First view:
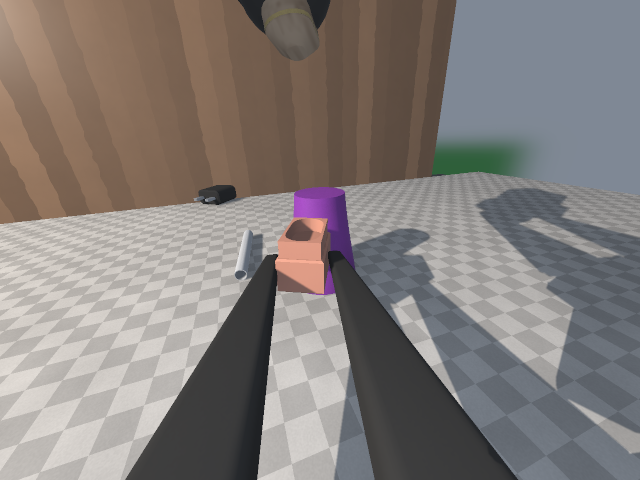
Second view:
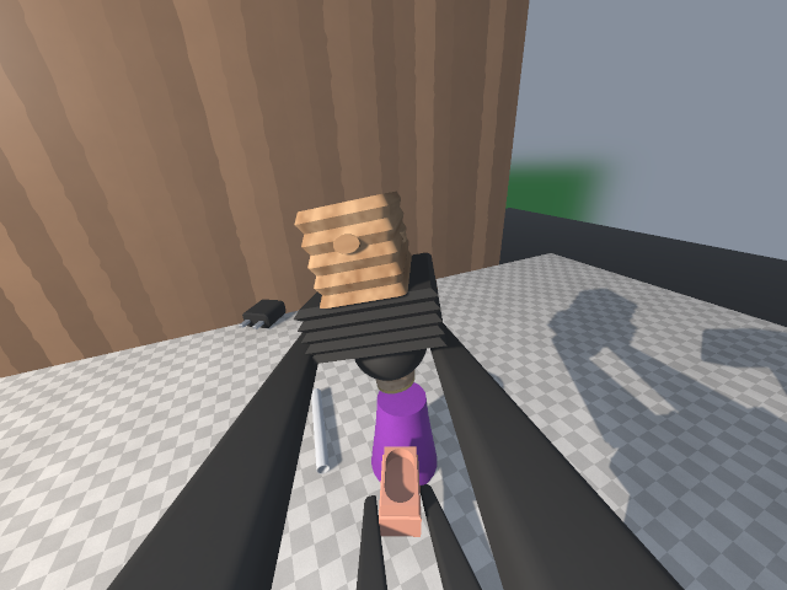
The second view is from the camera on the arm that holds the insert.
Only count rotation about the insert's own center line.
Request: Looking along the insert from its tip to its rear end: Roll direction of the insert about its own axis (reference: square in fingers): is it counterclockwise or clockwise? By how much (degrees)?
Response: 9.4° counterclockwise
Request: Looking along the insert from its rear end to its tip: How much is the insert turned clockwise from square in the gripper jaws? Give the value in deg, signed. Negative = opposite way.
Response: 9.4
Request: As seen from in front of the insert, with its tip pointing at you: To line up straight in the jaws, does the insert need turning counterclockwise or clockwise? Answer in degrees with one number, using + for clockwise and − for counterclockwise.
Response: 9.4
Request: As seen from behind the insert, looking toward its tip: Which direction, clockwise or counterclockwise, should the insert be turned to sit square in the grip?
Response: Counterclockwise
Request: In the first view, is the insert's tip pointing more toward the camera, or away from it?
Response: Toward
